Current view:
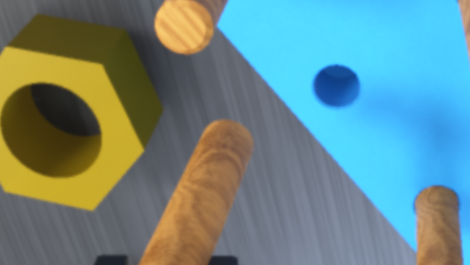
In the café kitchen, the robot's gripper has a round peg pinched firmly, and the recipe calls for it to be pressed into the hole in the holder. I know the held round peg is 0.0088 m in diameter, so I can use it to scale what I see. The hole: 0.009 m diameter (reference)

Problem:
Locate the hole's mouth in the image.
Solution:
[336, 87]

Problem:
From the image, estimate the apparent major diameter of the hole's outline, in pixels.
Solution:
47

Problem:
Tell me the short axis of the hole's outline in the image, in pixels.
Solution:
42

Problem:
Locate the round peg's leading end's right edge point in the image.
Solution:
[248, 144]

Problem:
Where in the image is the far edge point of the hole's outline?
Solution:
[331, 107]

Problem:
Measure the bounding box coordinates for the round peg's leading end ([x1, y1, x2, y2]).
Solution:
[209, 122, 249, 156]

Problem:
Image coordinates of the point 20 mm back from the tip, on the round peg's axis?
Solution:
[199, 207]

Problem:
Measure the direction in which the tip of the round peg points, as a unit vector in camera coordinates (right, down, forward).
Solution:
[0.22, -0.49, 0.85]

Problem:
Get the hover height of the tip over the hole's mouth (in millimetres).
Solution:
25.8

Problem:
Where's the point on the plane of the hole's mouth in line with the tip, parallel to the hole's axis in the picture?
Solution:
[250, 74]

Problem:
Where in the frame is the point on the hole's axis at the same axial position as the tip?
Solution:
[328, 154]

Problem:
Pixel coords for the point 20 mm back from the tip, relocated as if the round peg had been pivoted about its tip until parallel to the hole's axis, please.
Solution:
[207, 204]

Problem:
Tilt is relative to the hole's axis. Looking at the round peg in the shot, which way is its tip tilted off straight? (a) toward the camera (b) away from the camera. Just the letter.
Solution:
a

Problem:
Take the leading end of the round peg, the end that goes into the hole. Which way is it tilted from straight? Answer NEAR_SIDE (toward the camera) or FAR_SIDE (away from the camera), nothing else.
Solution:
NEAR_SIDE

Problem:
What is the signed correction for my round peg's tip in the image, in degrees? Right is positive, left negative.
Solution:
-3°

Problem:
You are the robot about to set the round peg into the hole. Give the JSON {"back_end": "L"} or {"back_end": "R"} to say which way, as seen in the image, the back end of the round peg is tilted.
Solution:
{"back_end": "L"}
